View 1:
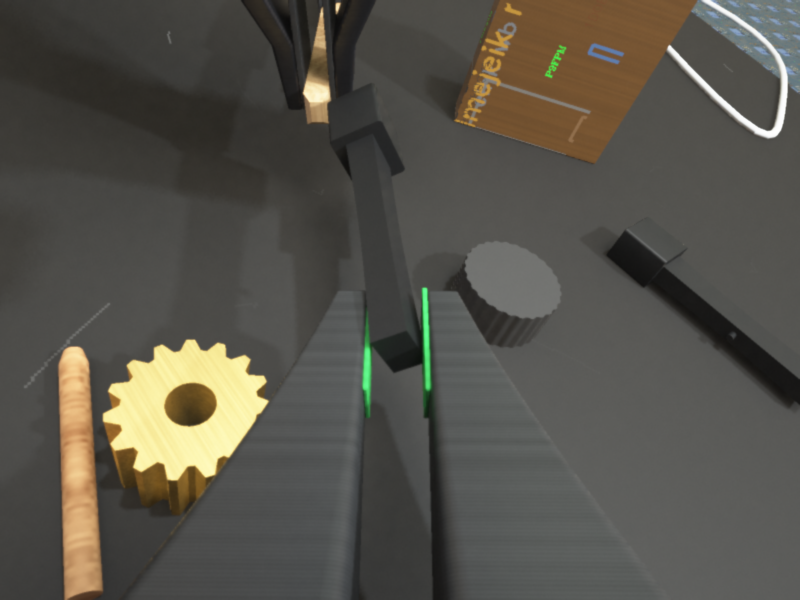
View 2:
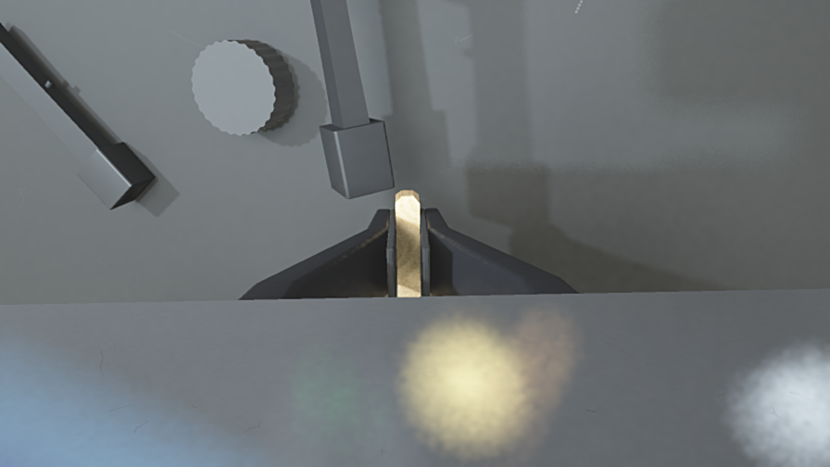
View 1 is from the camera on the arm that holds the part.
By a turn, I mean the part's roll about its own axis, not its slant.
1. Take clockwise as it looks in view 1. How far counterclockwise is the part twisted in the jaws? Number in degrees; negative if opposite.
21.9
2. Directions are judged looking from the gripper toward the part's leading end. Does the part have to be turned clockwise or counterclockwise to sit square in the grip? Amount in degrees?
21.9° clockwise
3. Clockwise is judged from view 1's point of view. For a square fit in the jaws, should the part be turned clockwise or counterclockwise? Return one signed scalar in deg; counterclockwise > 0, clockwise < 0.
-21.9
